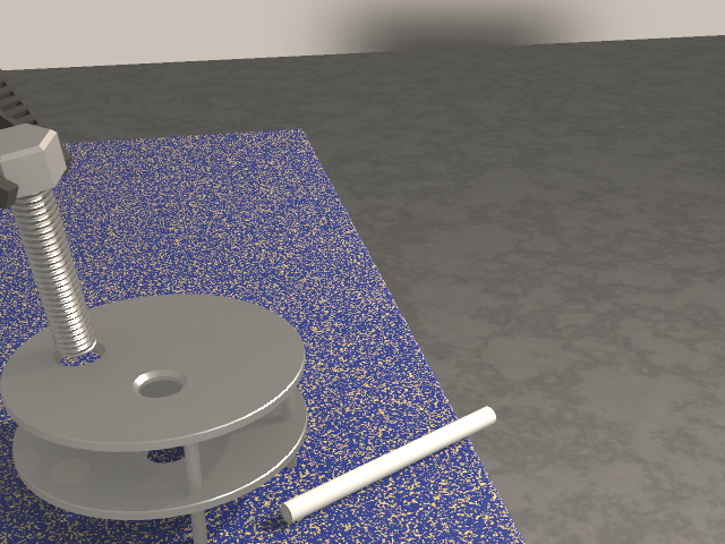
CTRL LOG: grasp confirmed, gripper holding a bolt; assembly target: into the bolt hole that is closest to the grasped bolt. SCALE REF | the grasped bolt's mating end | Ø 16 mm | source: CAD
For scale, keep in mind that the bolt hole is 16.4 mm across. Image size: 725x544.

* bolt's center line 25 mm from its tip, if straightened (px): (68, 288)
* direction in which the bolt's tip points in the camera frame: [0.07, 0.83, 0.56]
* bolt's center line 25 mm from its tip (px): (61, 294)
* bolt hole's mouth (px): (79, 353)

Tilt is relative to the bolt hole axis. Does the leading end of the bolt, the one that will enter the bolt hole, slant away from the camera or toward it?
away
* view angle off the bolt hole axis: 62°
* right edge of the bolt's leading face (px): (95, 341)

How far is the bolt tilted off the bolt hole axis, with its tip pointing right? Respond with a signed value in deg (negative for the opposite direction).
7

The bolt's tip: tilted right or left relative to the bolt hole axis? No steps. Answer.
right

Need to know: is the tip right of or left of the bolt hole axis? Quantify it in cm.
0.04 cm left

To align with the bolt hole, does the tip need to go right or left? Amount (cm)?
0.04 cm right
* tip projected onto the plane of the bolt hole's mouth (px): (78, 352)
